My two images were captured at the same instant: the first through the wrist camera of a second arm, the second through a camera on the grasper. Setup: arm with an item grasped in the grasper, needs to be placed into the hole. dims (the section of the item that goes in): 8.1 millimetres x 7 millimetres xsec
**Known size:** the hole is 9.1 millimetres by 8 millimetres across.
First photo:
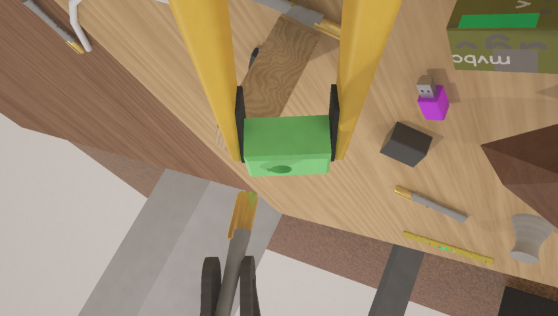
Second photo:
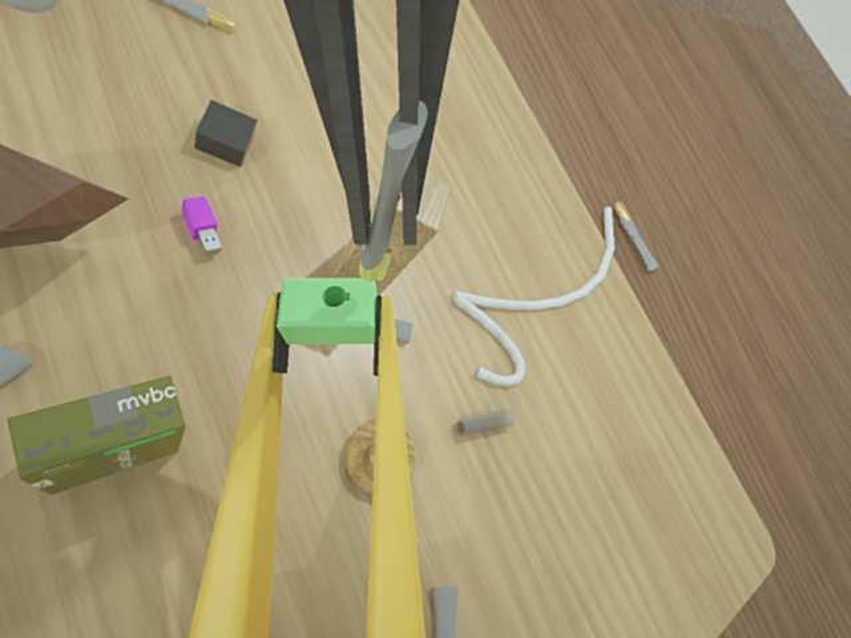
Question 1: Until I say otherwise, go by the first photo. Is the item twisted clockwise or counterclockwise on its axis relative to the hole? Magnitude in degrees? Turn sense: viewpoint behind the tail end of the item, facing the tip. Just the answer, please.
clockwise, 23°
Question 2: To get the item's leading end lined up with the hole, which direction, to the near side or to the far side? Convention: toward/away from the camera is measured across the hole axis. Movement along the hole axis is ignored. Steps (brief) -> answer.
The first photo: tip at (250, 193), hole at (281, 169)
The second photo: tip at (369, 274), hole at (334, 296)
Let g be the gap along the axis, d the offset away from the first photo's camera, and s the offset to the right in the first photo
s ≈ -11.5 mm
In the first photo it looks 8.7 mm out along the axis: 0.93 g + 0.37 d + 0.01 s = 8.7
In the second photo it looks 3.5 mm out along the axis: 0.49 g + 0.8 d + 0.35 s = 3.5
Solving: g = 7.6 mm, d = 4.8 mm
Answer: near side
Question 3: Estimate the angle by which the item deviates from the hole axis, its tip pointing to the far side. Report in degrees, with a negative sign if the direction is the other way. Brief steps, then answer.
If it were straight, the item would be seen about 71° from end-on
It's seen about 70° from end-on
Its tail end leans 71 - 70 = 1° to the near side, so its tip points to the far side
Answer: 1
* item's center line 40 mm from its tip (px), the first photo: (224, 305)
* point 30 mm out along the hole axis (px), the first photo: (283, 251)
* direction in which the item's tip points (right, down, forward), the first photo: [0.18, -0.89, 0.42]
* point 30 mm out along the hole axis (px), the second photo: (318, 244)
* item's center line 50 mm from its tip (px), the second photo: (394, 173)
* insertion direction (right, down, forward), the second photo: [0.01, 0.43, 0.90]
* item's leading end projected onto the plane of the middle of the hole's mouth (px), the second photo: (371, 285)
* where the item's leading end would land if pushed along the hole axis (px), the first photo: (250, 174)
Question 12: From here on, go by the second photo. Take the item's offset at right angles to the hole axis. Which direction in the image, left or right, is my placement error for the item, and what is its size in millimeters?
Right, 12.5 mm
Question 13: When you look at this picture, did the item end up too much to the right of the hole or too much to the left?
right
